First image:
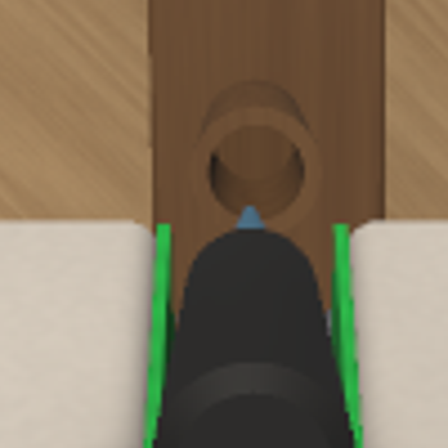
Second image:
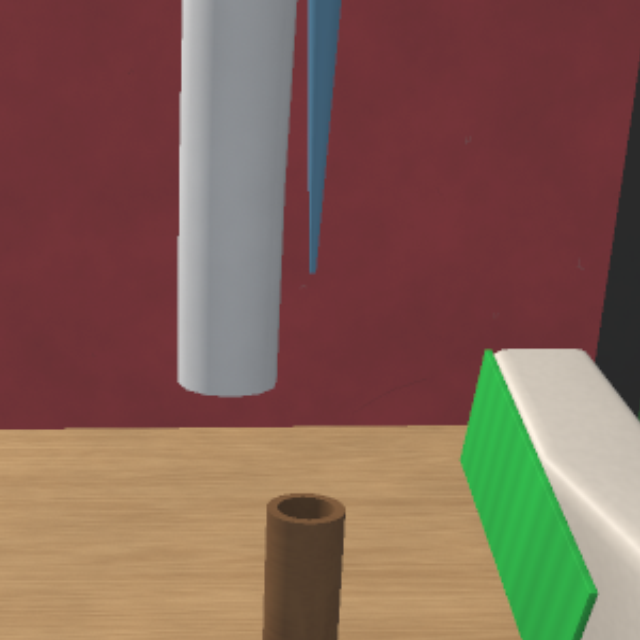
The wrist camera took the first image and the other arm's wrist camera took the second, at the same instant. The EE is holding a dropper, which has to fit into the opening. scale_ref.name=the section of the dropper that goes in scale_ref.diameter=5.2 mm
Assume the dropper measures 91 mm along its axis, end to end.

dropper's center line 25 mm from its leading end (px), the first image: [250, 251]
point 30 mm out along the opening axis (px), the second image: [314, 335]
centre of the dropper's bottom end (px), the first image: [250, 212]
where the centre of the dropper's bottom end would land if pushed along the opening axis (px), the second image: [301, 508]
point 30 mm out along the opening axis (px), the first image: [257, 203]
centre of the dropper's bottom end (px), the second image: [312, 272]
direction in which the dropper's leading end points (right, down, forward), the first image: [0.00, -0.23, 0.97]
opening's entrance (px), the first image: [256, 172]
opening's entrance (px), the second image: [306, 507]
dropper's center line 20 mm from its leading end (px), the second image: [318, 138]
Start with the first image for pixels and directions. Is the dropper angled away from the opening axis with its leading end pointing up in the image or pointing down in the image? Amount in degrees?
0°
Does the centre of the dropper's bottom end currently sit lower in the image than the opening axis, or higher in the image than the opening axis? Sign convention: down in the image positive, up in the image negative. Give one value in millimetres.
-0.3
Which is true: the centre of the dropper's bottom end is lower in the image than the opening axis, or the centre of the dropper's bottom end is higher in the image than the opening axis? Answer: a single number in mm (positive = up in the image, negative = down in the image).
0.3
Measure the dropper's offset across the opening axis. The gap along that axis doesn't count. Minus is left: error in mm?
-0.7 mm
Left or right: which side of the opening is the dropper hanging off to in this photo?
left
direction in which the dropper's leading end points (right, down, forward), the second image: [0.00, 0.93, 0.36]
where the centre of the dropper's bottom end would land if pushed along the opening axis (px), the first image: [249, 169]
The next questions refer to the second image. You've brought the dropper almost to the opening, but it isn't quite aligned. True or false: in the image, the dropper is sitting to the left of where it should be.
True
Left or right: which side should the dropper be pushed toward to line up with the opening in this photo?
right
